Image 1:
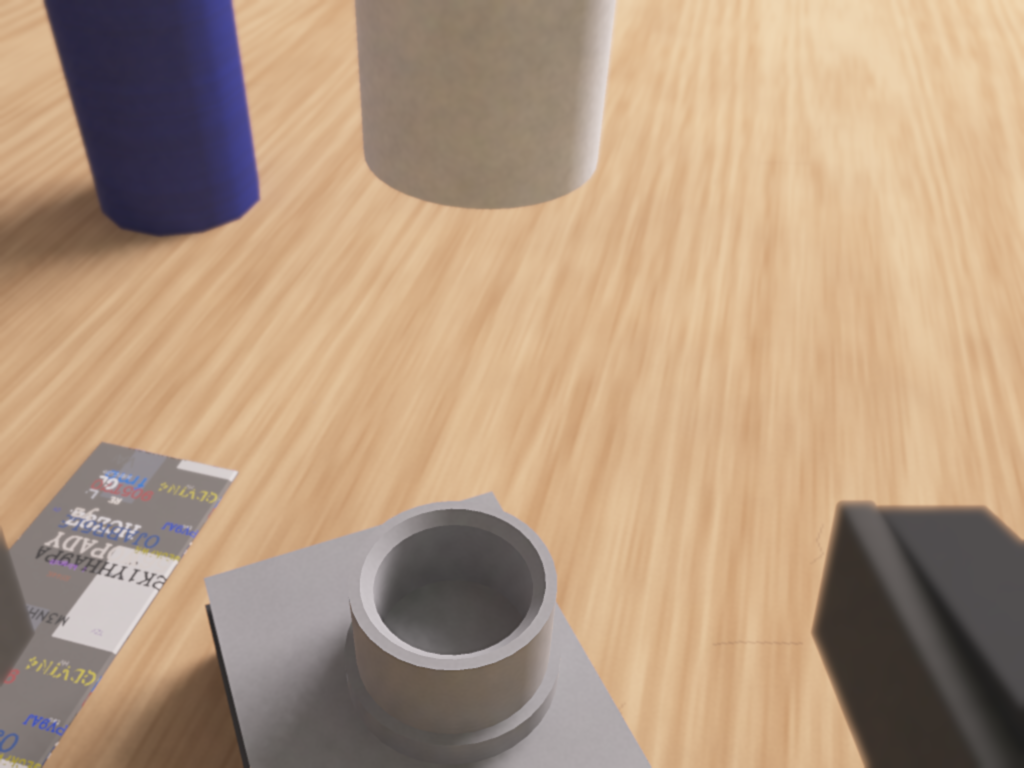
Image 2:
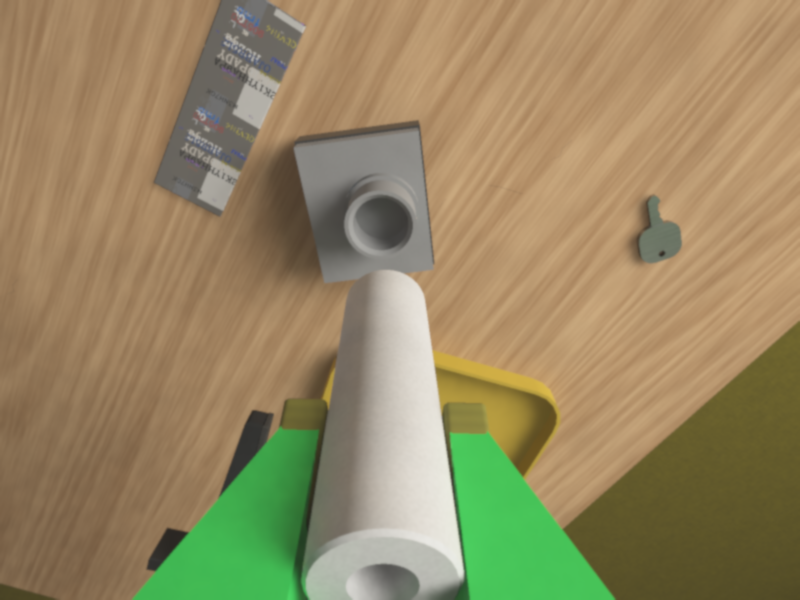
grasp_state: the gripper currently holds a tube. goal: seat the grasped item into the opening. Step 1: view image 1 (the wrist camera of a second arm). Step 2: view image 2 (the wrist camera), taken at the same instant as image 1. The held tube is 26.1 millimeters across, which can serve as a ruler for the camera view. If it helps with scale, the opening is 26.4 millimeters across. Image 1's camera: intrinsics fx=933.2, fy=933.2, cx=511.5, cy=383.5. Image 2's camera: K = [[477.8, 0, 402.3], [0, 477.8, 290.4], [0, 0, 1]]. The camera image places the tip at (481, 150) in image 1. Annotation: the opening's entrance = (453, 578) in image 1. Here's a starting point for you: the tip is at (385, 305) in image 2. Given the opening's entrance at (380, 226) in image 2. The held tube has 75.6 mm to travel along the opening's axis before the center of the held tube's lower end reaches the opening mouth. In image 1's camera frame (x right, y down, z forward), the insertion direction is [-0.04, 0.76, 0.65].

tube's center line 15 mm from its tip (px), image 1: (485, 14)
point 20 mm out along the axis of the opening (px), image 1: (453, 494)
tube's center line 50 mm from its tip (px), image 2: (384, 408)
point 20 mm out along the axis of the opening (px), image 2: (379, 242)
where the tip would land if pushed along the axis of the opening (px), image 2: (387, 226)
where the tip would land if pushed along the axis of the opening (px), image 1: (473, 575)
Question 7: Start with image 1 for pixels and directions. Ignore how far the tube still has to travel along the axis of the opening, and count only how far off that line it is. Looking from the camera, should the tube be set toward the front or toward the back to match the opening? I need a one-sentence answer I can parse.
It should be set toward the front.
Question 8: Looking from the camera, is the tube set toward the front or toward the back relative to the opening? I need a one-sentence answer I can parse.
It is set toward the back.
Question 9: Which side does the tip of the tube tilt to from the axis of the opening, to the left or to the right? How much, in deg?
left, 0.5°
